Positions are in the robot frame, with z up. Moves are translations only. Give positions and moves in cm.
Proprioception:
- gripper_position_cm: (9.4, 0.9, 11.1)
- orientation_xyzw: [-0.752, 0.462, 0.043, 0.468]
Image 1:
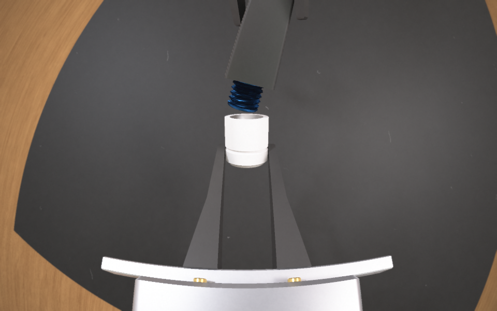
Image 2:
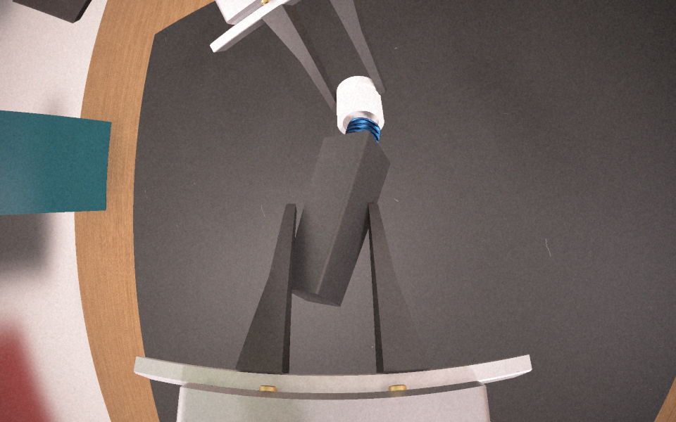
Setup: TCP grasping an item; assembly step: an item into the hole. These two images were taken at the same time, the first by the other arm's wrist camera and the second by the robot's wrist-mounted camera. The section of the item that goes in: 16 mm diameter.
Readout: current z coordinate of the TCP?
11.1 cm
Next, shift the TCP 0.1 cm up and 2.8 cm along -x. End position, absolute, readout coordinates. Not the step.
(6.6, 0.9, 11.2)
